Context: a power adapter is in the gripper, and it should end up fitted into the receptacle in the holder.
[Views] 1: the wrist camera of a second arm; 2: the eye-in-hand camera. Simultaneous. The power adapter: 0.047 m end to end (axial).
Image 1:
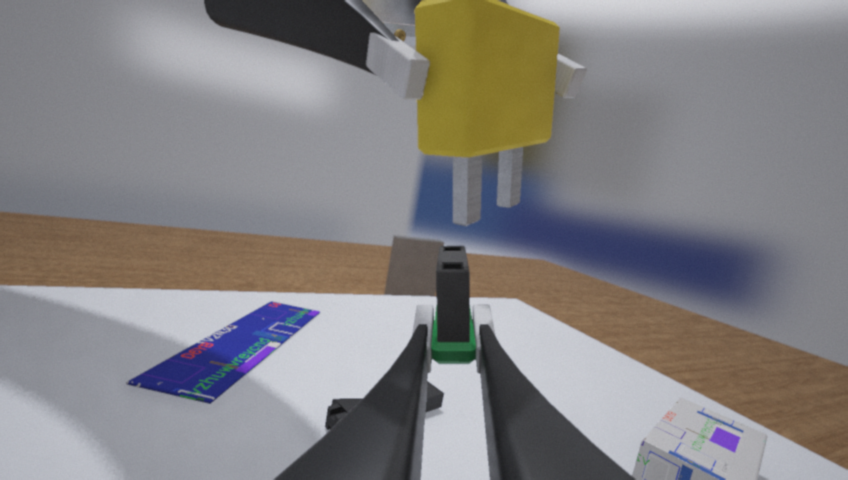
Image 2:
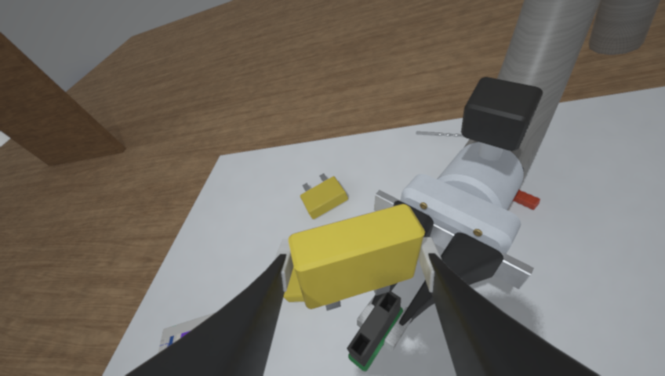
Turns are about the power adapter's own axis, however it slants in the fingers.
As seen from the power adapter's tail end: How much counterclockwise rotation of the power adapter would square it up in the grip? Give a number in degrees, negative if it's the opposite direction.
-18
